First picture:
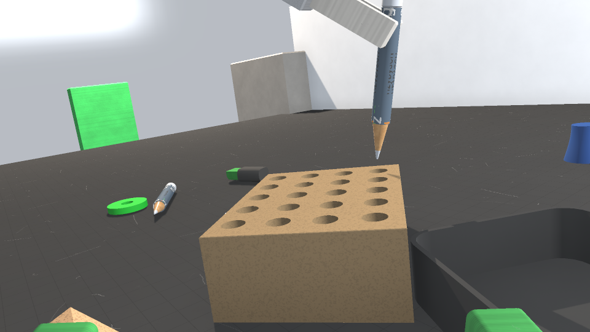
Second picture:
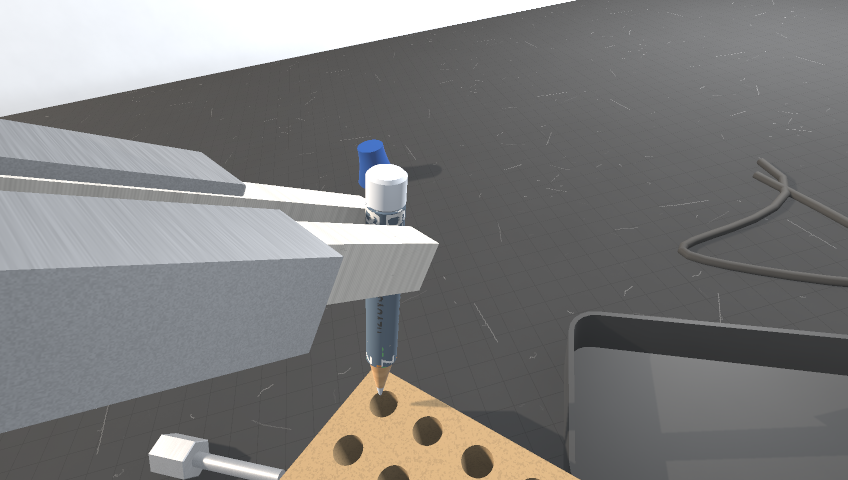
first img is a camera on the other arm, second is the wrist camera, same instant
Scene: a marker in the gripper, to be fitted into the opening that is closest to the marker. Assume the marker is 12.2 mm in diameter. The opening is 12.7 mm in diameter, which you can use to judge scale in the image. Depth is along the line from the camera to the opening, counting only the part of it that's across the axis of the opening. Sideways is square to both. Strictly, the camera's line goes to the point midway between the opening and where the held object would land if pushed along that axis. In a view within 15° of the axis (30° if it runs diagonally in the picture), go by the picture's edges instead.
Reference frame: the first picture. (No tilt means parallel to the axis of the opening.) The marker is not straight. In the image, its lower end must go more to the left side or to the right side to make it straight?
right
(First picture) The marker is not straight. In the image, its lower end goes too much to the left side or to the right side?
left
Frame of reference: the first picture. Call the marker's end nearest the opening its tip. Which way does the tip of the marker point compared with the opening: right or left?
Left
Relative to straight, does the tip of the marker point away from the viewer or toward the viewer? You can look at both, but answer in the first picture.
away
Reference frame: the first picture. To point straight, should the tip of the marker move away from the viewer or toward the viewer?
toward
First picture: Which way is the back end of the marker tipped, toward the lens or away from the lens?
Toward the lens
